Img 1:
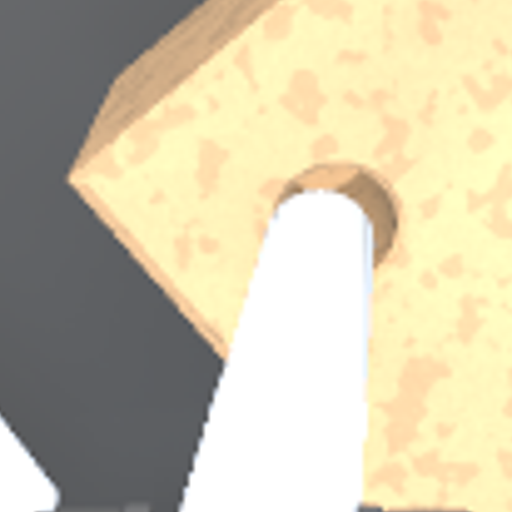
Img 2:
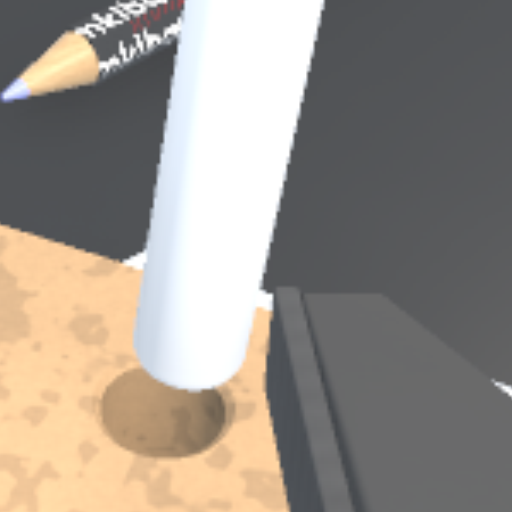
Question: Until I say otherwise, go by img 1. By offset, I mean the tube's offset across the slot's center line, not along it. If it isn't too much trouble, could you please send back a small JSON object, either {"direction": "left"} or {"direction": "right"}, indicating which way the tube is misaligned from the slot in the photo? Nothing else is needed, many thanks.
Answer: {"direction": "left"}

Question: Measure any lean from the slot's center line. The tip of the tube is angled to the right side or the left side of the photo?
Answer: It is angled to the right side.
